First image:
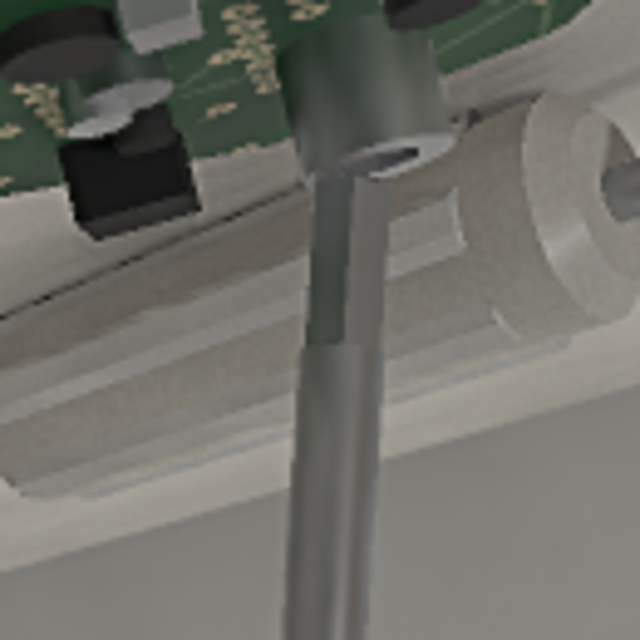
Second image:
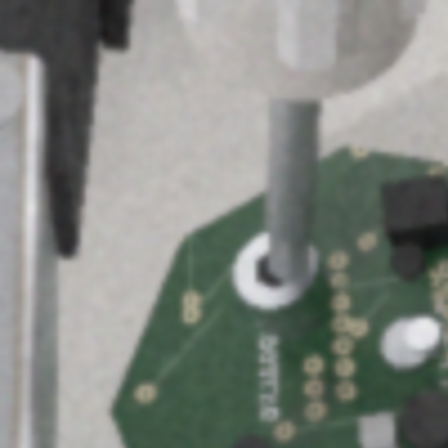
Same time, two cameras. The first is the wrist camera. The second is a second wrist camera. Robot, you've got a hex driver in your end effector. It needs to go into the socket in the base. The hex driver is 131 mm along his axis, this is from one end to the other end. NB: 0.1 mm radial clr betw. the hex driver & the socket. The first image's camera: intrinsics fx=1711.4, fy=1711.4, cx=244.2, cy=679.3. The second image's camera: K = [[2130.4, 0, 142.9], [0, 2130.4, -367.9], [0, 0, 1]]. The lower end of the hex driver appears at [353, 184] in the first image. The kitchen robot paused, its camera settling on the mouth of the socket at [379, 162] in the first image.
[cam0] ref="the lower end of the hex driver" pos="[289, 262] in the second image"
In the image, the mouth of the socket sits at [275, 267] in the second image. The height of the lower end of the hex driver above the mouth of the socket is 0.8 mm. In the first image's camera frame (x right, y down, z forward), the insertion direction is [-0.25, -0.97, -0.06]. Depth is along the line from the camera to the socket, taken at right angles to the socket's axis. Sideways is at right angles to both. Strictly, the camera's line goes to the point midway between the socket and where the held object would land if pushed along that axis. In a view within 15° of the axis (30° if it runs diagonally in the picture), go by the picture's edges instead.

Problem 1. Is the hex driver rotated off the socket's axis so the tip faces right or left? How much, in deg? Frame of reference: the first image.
right, 17.4 degrees
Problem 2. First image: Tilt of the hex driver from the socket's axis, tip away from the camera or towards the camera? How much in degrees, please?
away, 7.9 degrees
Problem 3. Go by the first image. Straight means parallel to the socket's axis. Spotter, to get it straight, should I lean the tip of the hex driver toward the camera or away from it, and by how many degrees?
Toward the camera, 7.9°
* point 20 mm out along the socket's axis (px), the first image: [461, 495]
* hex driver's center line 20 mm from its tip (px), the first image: [331, 524]
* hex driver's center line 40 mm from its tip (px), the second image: [296, 74]
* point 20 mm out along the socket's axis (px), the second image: [218, 164]
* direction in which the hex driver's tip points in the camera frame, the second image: [0.03, 0.66, 0.75]
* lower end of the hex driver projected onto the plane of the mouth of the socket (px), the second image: [291, 266]
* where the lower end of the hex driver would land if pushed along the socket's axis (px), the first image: [350, 170]
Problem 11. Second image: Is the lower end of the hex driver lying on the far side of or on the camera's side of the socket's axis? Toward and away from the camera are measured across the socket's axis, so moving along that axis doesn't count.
camera's side
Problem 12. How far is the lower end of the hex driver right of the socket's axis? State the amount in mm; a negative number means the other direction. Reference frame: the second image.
1.5
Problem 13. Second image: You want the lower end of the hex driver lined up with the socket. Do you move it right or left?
left
